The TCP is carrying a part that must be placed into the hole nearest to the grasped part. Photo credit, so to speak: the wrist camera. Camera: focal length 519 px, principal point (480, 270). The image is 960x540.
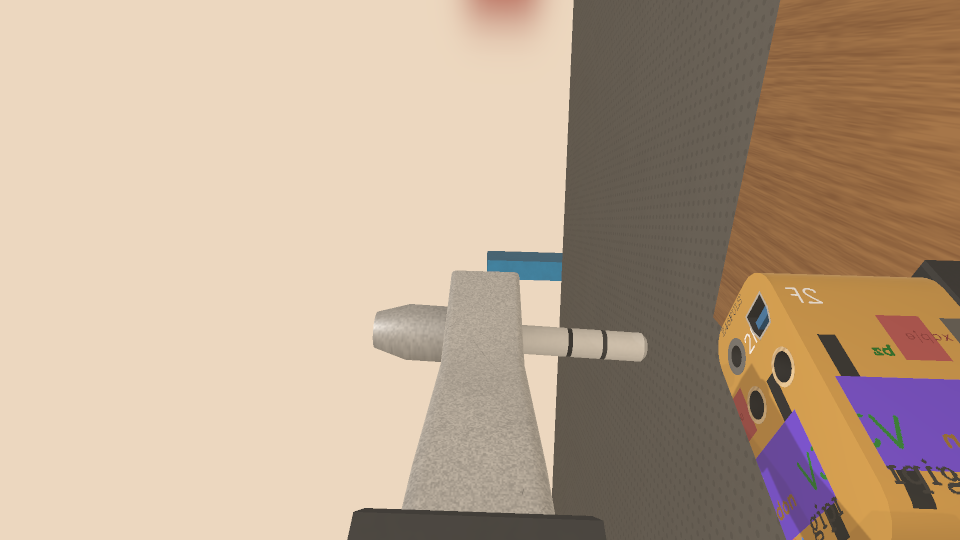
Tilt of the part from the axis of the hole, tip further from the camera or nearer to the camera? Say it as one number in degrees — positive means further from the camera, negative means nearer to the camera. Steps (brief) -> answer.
Tip at (644, 347)
50 mm back along its center line: (419, 332)
If it were straight, that would be at (419, 340)
The difference has a component of 0.9 px nearer to the camera
At about 0.56 px/mm, that's 0.9 / 0.56 = 1.6 mm
Its back end leans asin(1.6 / 50) = 2° that way, so its tip points further from the camera
So: 2
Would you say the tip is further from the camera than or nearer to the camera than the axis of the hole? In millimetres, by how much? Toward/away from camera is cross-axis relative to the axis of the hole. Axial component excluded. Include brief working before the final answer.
Tip at (644, 347), hole at (782, 366)
Gap along the axis ≈ 32.3 mm
Pushed straight in, it lands at (790, 352)
Its miss has a component of 8.2 px nearer to the camera
Scale that way ≈ 2.58 px/mm
Offset = 8.2 / 2.58 = 3.2 mm
So: 3.2 mm nearer
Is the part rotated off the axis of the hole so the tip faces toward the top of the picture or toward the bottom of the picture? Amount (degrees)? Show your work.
Tip at (644, 347)
50 mm back along its center line: (419, 332)
If it were straight, that would be at (419, 340)
The difference has a component of 7.7 px toward the top of the picture
At about 4.54 px/mm, that's 7.7 / 4.54 = 1.7 mm
Its back end leans asin(1.7 / 50) = 2° that way, so its tip points toward the bottom of the picture
So: 2° down
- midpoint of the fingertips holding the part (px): (484, 317)
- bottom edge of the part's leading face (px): (643, 357)
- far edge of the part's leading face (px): (640, 347)
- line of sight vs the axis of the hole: 60°
